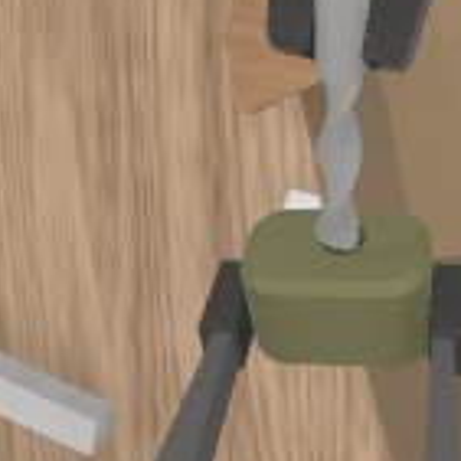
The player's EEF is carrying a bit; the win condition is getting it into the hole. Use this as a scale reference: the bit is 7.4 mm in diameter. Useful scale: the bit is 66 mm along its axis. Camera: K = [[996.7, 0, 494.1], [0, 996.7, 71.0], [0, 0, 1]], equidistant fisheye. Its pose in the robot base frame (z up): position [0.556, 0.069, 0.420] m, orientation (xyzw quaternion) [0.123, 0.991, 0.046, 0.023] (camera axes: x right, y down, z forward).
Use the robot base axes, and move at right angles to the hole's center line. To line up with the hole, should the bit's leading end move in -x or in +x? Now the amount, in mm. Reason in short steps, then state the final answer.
Move right ≈ 1.3 mm, along [-0.97, 0.14, -0.22]
Move away from the camera ≈ 5.3 mm, along [0.12, -0.51, -0.85]
x: 1.3 × -0.97 + 5.3 × 0.12 = -0.6 mm
=> -x, 0.6 mm

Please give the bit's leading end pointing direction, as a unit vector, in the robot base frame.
[0.34, 0.78, -0.53]

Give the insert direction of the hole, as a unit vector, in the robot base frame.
[0.23, 0.85, -0.47]

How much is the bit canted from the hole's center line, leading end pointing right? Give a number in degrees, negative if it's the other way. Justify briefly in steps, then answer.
Leading end at (335, 240)
30 mm back along its center line: (339, 105)
If it were straight, that would be at (316, 95)
The difference has a component of 20.8 px right
At about 6.65 px/mm, that's 20.8 / 6.65 = 3.1 mm
Its back end leans asin(3.1 / 30) = 6° that way, so its leading end points left
=> -6

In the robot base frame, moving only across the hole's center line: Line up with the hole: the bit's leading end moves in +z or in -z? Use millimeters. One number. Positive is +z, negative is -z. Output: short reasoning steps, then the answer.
Move right ≈ 1.3 mm, along [-0.97, 0.14, -0.22]
Move away from the camera ≈ 5.3 mm, along [0.12, -0.51, -0.85]
z: 1.3 × -0.22 + 5.3 × -0.85 = -4.8 mm
=> -4.8

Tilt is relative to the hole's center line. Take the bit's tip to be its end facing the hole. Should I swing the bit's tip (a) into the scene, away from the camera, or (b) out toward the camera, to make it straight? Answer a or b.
b

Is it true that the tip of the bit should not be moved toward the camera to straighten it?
No

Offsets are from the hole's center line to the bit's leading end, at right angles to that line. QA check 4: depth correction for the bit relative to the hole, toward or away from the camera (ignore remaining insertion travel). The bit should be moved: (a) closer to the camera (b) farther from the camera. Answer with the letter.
b

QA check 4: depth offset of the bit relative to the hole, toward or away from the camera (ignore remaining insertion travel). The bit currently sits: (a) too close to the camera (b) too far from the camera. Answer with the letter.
a

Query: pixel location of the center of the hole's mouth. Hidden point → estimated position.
(343, 238)

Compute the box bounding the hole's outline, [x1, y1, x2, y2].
[319, 222, 366, 254]

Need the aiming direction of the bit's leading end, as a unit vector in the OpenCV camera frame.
[-0.12, 0.78, 0.61]

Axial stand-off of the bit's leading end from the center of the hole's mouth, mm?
4.6 mm

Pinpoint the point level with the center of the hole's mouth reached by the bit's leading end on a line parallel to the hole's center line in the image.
(338, 259)
